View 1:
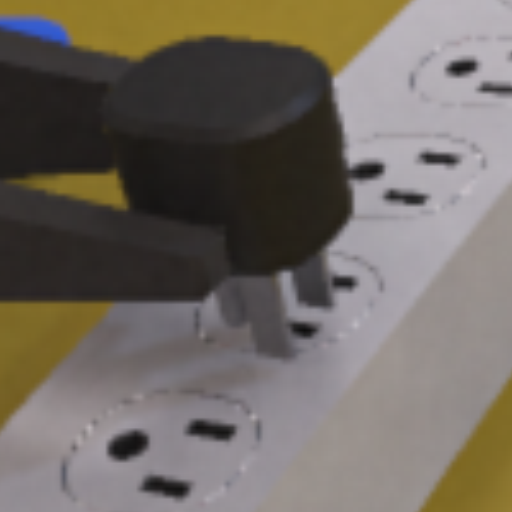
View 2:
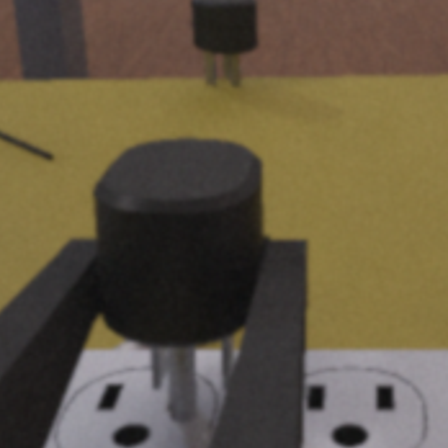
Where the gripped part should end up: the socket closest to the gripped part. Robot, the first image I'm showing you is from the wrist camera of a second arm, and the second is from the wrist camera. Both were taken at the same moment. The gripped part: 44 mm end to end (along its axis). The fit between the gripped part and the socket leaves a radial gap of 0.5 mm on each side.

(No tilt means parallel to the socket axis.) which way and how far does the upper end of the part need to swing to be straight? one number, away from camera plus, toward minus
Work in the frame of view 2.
-2°
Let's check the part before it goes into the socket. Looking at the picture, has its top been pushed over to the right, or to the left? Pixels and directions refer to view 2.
Right
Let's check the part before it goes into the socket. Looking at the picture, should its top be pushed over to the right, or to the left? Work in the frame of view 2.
Left
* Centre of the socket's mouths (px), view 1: (286, 300)
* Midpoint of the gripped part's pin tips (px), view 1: (269, 325)
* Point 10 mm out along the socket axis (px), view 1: (273, 248)
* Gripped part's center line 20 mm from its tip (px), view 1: (244, 220)
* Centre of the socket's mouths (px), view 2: (138, 414)
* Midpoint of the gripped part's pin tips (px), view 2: (189, 397)
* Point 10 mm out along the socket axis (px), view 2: (134, 366)
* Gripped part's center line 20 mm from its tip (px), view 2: (186, 297)
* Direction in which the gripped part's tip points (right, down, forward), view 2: [-0.03, 0.95, 0.32]
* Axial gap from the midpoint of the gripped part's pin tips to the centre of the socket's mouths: 1.8 mm
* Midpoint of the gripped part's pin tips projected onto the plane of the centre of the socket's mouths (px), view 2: (190, 406)
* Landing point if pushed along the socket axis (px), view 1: (271, 335)
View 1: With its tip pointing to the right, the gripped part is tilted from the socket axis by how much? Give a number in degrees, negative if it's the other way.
-1
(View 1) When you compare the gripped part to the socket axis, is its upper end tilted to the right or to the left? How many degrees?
Right, 1°
